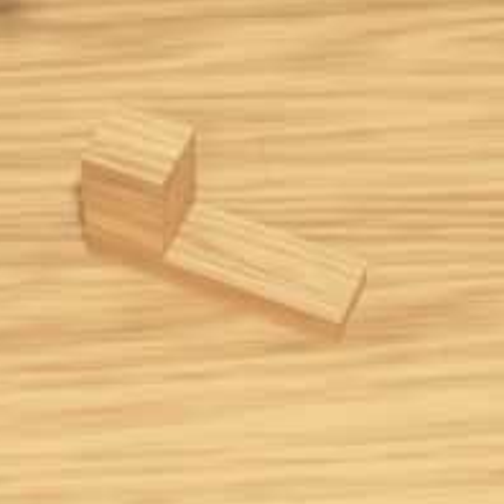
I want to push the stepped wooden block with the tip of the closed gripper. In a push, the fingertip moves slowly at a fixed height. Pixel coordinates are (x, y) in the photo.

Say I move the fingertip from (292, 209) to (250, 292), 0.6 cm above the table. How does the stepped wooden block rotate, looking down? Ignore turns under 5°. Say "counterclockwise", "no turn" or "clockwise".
clockwise

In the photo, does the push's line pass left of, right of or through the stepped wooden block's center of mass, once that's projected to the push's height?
Right of it

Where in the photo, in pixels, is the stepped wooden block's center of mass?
(184, 220)
